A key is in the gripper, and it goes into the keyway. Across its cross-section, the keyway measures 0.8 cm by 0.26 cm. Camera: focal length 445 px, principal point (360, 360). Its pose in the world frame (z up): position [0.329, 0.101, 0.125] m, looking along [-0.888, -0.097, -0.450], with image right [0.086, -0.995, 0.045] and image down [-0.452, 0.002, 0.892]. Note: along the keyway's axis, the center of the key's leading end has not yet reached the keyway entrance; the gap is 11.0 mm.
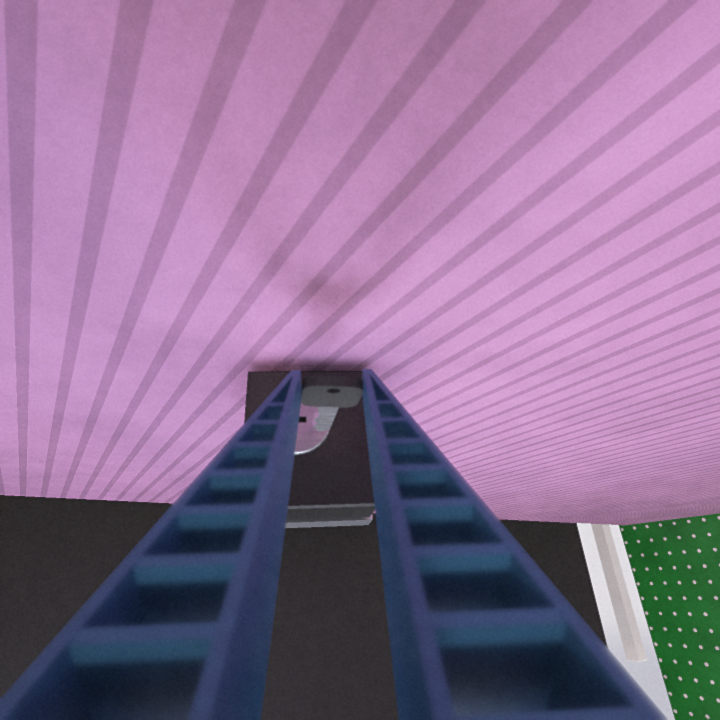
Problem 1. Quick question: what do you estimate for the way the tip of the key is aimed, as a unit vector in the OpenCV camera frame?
[-0.18, 0.43, 0.89]
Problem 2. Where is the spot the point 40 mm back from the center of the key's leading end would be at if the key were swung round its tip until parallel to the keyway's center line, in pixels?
(319, 387)
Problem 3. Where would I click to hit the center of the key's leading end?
(319, 428)
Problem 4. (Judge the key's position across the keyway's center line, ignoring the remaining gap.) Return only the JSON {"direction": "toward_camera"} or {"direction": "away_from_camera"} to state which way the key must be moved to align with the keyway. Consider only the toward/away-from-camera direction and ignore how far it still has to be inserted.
{"direction": "away_from_camera"}
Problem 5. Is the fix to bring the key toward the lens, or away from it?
Away from the lens, 8.1 mm.
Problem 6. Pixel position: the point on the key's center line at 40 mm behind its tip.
(331, 390)
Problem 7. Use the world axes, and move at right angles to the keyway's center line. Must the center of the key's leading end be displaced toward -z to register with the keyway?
Yes
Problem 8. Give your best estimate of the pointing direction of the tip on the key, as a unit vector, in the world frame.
[-1.00, 0.09, -0.03]
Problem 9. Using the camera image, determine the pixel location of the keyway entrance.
(296, 419)
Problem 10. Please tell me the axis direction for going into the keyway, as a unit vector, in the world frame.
[-1.00, 0.00, 0.00]
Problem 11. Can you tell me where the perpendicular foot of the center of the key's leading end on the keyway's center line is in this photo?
(295, 410)
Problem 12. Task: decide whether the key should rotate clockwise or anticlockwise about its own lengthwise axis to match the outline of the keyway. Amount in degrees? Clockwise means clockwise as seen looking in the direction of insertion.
Anticlockwise, 0.6°
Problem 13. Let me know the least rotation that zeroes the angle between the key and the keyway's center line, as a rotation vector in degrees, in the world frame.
[0, 2, 5]
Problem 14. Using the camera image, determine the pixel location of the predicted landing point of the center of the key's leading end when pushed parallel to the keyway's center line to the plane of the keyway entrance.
(319, 436)
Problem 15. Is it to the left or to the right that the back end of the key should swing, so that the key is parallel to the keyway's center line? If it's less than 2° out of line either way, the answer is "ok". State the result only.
Left
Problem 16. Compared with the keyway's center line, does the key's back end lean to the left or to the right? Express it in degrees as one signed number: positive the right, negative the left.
5.2
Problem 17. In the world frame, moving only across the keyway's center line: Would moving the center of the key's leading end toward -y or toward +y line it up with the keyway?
+y
